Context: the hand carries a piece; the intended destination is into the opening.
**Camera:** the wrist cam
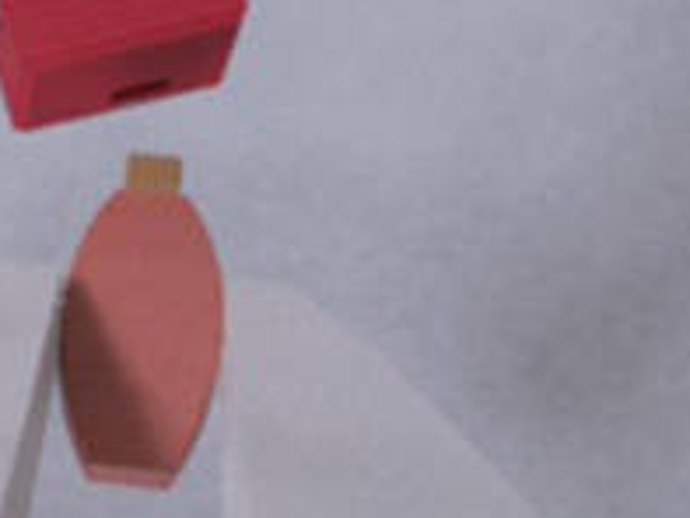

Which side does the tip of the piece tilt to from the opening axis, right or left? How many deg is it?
Right, 15 deg
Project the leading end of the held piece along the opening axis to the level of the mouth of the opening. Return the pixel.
(134, 100)
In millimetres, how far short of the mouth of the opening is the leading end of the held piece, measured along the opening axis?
7.5 mm
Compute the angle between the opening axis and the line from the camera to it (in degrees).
67 deg
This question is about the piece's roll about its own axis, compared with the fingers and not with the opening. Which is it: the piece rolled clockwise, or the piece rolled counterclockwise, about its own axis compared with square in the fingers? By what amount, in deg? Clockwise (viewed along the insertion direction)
Can't tell exactly from this view: probably between 20 deg clockwise and 10 deg counterclockwise. A closer look or another angle would help.
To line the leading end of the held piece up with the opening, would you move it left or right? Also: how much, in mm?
Right, 1.0 mm
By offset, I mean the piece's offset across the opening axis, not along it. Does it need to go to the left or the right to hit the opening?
right
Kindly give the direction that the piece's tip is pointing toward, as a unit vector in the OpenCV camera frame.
[0.12, -0.73, 0.67]
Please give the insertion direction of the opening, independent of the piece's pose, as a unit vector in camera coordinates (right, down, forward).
[-0.26, -0.92, 0.29]
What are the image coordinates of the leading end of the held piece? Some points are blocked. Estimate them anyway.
(154, 161)
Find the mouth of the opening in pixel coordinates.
(140, 90)
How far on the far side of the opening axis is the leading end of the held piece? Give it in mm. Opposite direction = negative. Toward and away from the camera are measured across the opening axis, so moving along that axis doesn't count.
+2.2
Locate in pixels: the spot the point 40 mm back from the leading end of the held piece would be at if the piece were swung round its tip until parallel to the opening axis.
(269, 511)
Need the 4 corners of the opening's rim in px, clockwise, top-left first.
(111, 91), (172, 76), (169, 89), (109, 103)
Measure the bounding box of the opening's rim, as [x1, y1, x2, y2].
[109, 76, 172, 103]
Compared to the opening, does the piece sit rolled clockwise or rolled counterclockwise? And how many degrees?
Hard to tell from this view: somewhere between 18 deg clockwise and 11 deg counterclockwise. A closer look or another angle would help.
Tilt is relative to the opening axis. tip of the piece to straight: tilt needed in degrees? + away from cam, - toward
-30°
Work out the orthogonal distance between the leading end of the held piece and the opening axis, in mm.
2.4 mm
